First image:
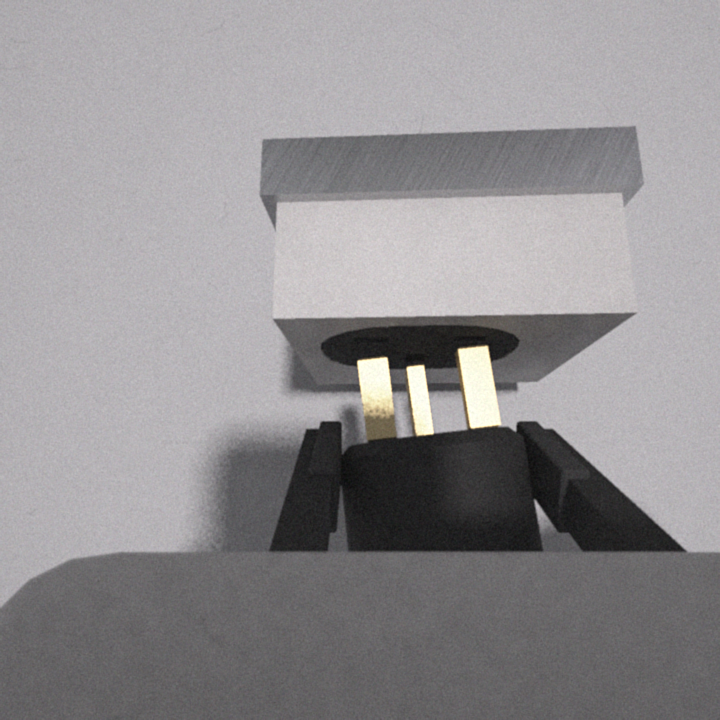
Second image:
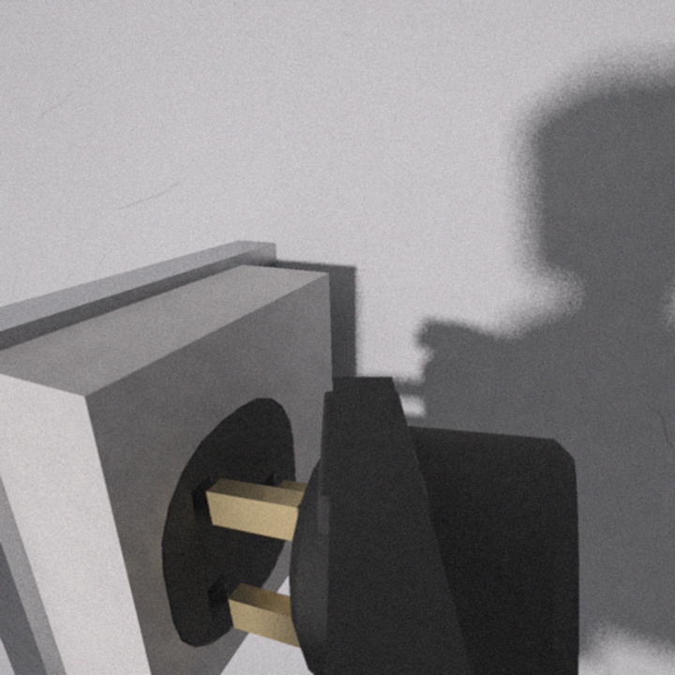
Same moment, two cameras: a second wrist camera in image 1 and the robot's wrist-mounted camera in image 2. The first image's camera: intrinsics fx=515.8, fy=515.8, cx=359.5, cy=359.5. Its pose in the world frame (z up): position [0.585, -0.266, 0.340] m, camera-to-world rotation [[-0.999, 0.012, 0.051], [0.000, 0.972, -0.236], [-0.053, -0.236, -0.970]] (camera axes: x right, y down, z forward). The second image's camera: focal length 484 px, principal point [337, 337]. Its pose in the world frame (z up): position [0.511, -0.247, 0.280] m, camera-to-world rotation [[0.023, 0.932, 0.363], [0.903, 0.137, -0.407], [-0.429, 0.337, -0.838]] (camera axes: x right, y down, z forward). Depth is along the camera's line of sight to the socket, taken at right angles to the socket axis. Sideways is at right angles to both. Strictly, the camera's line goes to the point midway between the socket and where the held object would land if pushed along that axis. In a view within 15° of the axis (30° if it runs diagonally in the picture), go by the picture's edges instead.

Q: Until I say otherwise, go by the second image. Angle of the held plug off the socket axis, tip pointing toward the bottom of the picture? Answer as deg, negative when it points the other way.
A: +6
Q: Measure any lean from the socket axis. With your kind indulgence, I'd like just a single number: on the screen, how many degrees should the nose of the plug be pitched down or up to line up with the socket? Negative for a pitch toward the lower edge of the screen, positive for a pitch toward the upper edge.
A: +6°
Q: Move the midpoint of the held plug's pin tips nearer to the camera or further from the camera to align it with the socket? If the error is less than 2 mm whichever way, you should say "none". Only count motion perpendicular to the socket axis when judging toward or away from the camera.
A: none
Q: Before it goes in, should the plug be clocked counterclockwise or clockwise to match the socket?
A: counterclockwise
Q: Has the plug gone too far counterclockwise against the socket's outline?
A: No
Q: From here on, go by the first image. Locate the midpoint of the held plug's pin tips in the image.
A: [416, 361]
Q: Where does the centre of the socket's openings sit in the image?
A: [417, 350]
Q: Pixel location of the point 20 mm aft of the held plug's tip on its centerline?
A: [428, 446]
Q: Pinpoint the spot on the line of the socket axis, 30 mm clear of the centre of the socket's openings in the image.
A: [421, 479]
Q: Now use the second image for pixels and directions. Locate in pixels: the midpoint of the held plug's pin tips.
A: [254, 521]
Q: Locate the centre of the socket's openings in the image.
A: [242, 516]
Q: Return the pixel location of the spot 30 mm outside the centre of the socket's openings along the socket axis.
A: [387, 566]
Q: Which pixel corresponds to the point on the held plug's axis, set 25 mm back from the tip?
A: [376, 545]
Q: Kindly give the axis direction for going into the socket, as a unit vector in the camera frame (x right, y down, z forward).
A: [-0.90, -0.14, 0.41]
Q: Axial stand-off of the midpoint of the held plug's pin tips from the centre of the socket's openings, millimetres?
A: 3 mm
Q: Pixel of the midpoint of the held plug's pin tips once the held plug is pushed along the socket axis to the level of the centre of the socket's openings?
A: [243, 517]
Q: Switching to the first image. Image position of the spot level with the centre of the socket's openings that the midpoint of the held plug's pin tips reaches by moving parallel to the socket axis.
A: [416, 351]
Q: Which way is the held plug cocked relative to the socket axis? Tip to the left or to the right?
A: Left
